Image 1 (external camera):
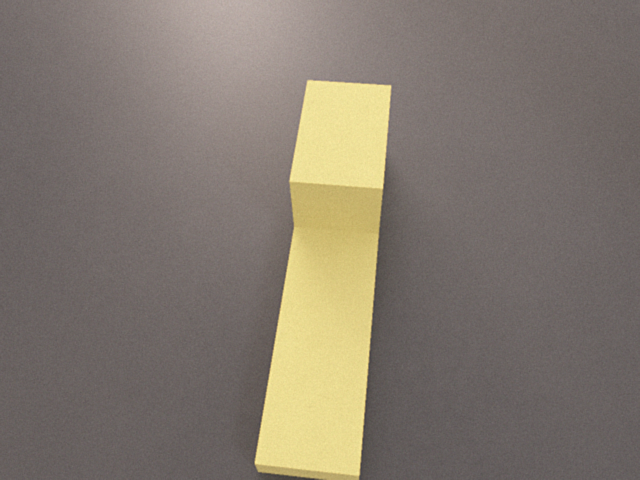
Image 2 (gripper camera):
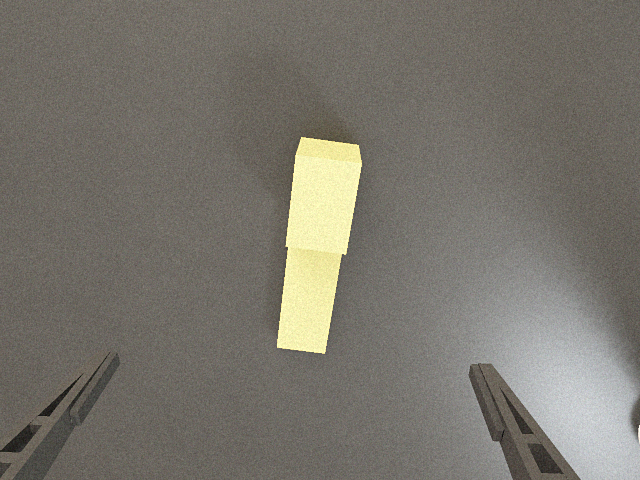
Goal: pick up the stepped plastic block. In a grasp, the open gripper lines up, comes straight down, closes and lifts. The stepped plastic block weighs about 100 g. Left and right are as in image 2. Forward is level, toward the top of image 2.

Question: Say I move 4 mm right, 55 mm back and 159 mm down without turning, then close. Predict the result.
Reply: The fingers miss it, and close on air.

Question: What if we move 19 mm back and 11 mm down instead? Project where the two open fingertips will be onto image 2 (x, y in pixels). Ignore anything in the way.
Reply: (144, 382) and (452, 393)

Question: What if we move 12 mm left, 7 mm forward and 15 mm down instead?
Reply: (97, 304) and (417, 314)

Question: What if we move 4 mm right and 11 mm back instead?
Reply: (140, 389) and (478, 400)

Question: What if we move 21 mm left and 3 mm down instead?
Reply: (49, 349) and (388, 361)

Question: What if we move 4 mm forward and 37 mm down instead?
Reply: (163, 279) and (442, 287)

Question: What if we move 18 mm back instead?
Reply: (131, 407) and (460, 419)

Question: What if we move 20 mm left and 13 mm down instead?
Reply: (72, 328) and (390, 338)
